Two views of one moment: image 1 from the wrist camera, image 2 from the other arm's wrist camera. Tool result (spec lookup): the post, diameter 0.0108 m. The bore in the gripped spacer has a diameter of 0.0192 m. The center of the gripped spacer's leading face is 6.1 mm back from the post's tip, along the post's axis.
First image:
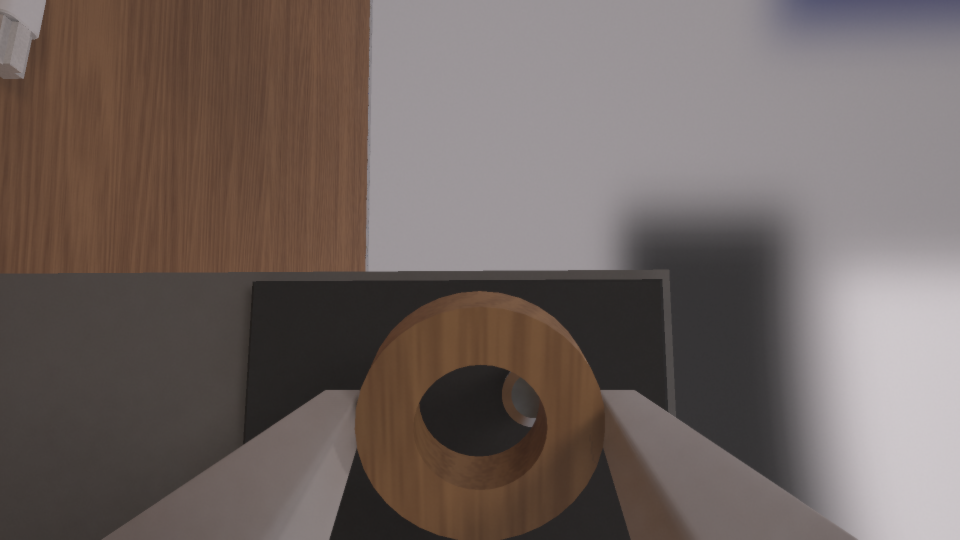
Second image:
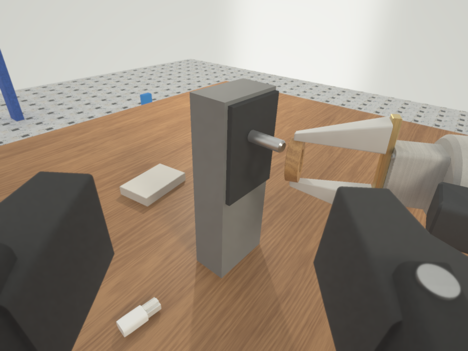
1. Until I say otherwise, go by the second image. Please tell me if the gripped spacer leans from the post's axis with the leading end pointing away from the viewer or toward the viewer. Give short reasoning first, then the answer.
If it were straight, the gripped spacer would be seen about 66° from end-on
It's seen about 82° from end-on
Its tail end leans 82 - 66 = 16° away from the viewer, so its leading end points toward the viewer
Final answer: toward
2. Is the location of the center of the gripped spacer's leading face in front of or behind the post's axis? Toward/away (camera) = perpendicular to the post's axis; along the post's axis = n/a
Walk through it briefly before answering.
Leading end at (288, 159), post at (283, 147)
Gap along the axis ≈ 6.1 mm
Pushed straight on, it lands at (282, 156)
Its miss has a component of 2.6 px away from the viewer
Scale that way ≈ 0.53 px/mm
Offset = 2.6 / 0.53 = 4.9 mm
Final answer: behind
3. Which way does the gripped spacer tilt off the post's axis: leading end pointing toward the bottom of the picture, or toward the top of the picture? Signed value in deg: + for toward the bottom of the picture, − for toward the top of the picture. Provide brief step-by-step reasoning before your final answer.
Leading end at (288, 159)
10 mm back along its center line: (301, 160)
If it were straight, that would be at (299, 163)
The difference has a component of 2.7 px toward the top of the picture
At about 1.25 px/mm, that's 2.7 / 1.25 = 2.2 mm
Its tail end leans asin(2.2 / 10) = 13° that way, so its leading end points toward the bottom of the picture
Final answer: +13
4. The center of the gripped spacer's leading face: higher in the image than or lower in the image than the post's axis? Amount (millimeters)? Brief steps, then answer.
Leading end at (288, 159), post at (283, 147)
Gap along the axis ≈ 6.1 mm
Pushed straight on, it lands at (282, 156)
Its miss has a component of 9.1 px toward the bottom of the picture
Scale that way ≈ 1.23 px/mm
Offset = 9.1 / 1.23 = 7.4 mm
Final answer: 7.4 mm lower
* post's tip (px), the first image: (533, 395)
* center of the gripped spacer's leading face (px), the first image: (479, 400)
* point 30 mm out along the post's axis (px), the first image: (543, 406)
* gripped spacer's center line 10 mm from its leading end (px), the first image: (480, 428)
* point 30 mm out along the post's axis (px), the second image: (317, 159)
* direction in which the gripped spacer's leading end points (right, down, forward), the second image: [-0.94, -0.15, 0.31]
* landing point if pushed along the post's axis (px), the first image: (481, 398)
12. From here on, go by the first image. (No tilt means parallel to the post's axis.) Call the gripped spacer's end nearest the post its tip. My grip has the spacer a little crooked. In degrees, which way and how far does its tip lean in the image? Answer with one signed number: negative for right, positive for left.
4°
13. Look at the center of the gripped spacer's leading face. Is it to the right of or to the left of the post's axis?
left
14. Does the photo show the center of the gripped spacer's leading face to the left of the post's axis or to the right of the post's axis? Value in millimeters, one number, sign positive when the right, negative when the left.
-8.9
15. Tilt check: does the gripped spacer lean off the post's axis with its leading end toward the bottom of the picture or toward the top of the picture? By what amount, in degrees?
20° up
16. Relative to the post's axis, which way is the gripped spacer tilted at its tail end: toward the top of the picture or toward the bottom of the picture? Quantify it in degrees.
20° down
